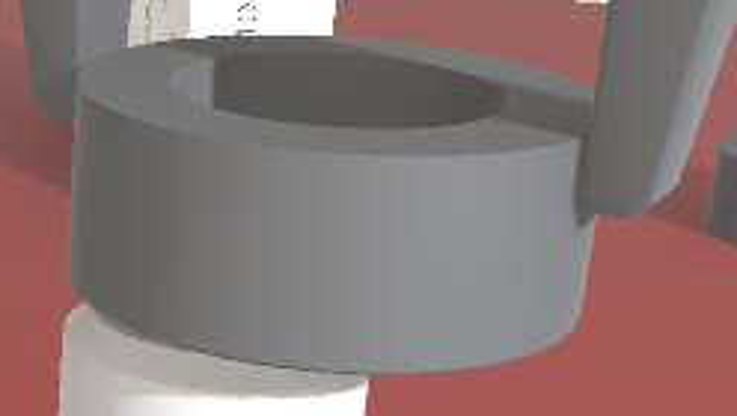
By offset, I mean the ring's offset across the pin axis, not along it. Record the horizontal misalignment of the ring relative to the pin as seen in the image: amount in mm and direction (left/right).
6.8 mm right
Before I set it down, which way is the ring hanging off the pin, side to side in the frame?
Right
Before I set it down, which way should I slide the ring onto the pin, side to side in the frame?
Left
